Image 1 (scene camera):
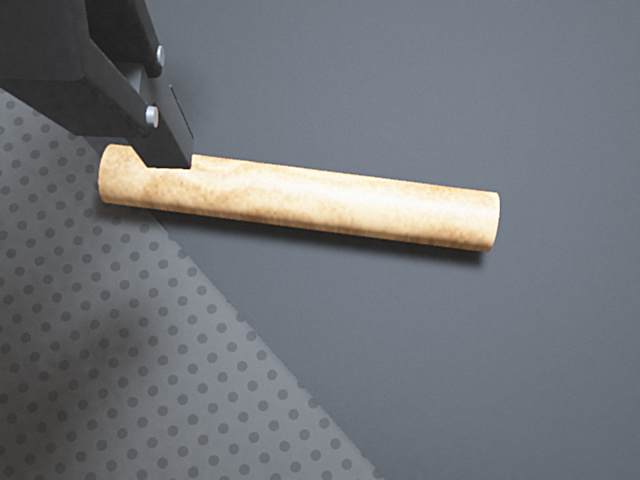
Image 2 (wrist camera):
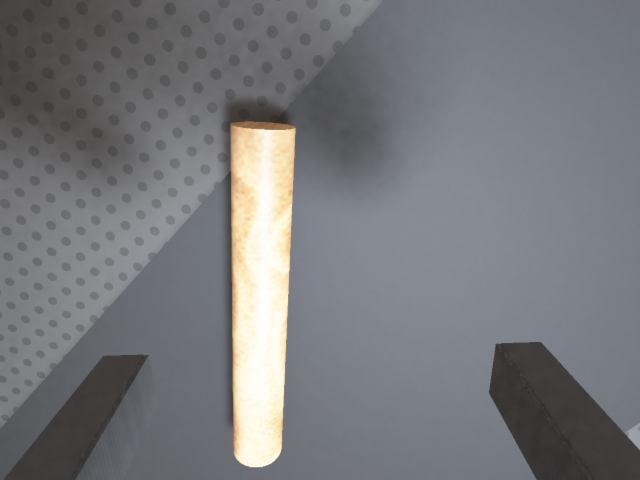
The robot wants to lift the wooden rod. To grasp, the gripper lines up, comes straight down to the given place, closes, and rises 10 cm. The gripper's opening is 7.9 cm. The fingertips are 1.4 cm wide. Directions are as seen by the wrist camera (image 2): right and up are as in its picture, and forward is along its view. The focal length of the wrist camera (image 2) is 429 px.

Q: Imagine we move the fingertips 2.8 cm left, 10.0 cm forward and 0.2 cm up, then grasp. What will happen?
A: It's held firmly, and lifts cleanly.
